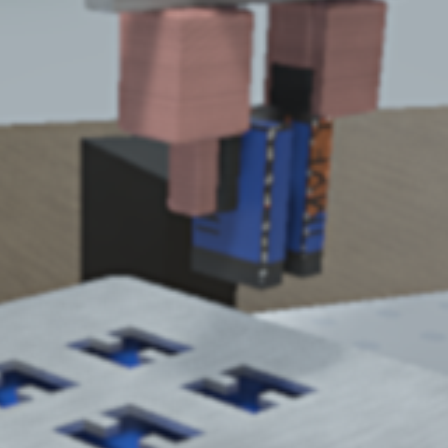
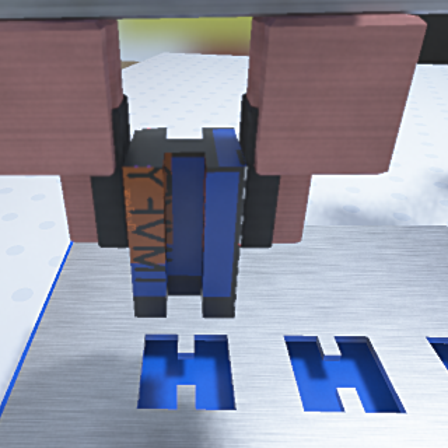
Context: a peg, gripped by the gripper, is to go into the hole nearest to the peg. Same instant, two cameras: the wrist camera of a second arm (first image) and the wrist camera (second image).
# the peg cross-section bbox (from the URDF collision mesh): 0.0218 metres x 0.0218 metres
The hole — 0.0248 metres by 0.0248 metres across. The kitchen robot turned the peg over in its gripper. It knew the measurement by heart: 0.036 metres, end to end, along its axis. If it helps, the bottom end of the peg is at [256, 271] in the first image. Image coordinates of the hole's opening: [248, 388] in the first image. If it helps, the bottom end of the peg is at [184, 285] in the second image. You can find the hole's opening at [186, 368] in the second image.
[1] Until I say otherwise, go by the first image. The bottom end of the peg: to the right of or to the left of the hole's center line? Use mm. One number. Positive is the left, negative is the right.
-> -0.3
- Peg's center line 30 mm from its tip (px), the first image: [264, 141]
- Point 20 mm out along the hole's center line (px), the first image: [253, 309]
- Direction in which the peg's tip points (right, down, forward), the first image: [-0.05, 0.88, 0.46]
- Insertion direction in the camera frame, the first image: [-0.05, 0.89, 0.46]
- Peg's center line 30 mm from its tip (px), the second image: [184, 170]
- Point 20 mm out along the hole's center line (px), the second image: [186, 313]
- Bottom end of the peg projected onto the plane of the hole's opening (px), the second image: [184, 368]
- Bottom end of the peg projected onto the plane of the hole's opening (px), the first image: [250, 388]
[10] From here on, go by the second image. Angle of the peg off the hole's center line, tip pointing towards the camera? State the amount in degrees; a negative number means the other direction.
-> 0
